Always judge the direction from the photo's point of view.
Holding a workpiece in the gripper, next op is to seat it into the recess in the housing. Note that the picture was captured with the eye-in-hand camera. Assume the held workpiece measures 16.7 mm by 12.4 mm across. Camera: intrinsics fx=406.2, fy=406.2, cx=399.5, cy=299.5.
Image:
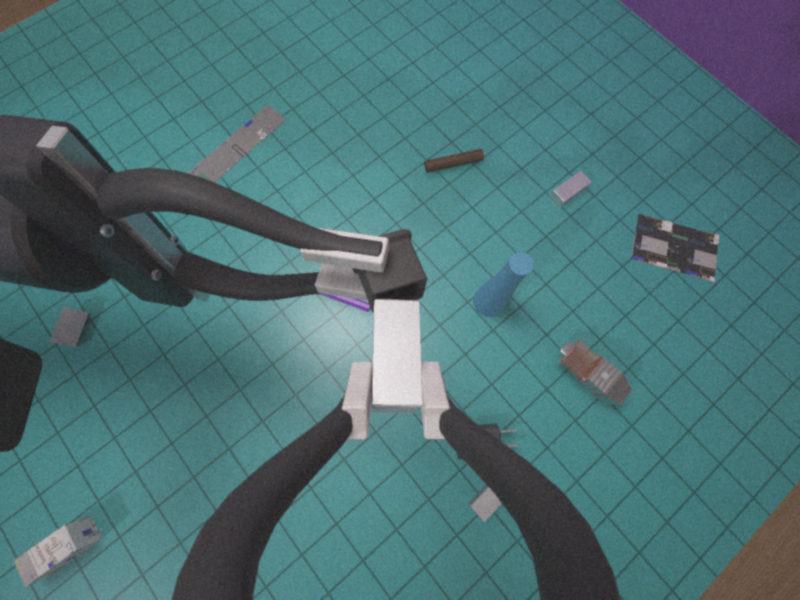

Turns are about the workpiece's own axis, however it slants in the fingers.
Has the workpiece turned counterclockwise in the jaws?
no

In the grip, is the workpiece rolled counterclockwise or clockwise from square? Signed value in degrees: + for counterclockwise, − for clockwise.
-5
